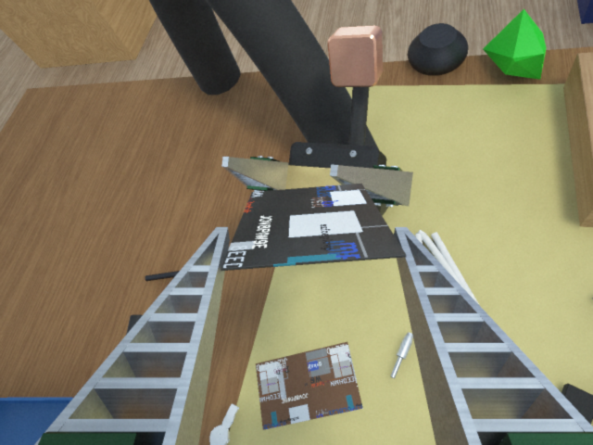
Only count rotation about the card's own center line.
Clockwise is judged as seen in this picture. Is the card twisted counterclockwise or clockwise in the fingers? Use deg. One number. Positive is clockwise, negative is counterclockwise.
-5
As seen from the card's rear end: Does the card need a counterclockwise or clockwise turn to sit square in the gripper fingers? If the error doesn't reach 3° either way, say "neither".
Clockwise
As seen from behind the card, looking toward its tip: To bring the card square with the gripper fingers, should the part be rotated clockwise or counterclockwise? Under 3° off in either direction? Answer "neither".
Clockwise
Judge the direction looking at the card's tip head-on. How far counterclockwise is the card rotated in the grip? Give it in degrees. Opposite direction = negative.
-5
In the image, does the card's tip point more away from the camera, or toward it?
Away
